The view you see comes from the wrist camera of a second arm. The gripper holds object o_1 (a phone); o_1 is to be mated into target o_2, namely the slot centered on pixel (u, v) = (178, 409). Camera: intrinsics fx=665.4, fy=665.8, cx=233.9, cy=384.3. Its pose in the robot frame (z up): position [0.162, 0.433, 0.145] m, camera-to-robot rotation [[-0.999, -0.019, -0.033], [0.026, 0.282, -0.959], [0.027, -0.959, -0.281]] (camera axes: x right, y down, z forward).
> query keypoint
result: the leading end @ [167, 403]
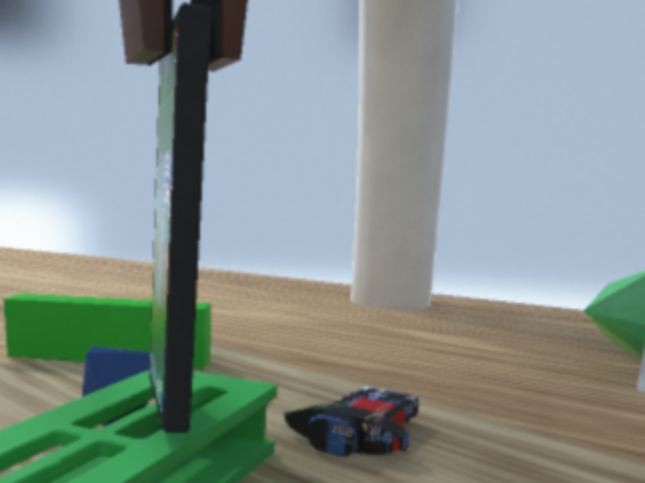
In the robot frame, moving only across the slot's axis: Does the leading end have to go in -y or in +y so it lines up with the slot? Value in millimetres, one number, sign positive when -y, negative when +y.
6.1
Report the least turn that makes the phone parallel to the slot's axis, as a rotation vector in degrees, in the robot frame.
[0, 2, 0]
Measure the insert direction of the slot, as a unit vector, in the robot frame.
[0.00, 0.00, -1.00]
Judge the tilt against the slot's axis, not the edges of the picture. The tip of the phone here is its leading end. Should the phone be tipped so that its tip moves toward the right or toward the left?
Its tip should move toward the right.
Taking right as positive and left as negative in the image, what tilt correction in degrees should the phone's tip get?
2°
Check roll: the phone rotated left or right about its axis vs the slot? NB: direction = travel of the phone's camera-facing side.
right
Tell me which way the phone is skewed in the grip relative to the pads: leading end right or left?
left
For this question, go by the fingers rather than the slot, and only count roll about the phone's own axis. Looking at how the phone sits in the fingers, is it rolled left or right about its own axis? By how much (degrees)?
left, 10°
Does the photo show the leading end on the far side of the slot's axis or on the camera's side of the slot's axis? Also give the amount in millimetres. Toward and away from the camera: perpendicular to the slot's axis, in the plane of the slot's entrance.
Unclear from this view: somewhere between 14.0 mm to the camera's side and 4.0 mm to the camera's side. I'd look again from closer, or from another side.
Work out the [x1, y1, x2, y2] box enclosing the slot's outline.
[112, 385, 230, 439]
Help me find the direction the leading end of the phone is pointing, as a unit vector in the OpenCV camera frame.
[-0.07, 0.96, 0.27]
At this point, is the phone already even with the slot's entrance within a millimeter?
no
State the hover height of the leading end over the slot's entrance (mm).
3.8 mm
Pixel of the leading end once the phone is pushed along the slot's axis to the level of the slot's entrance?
[167, 414]
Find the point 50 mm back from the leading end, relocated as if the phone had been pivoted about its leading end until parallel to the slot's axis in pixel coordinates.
[167, 255]
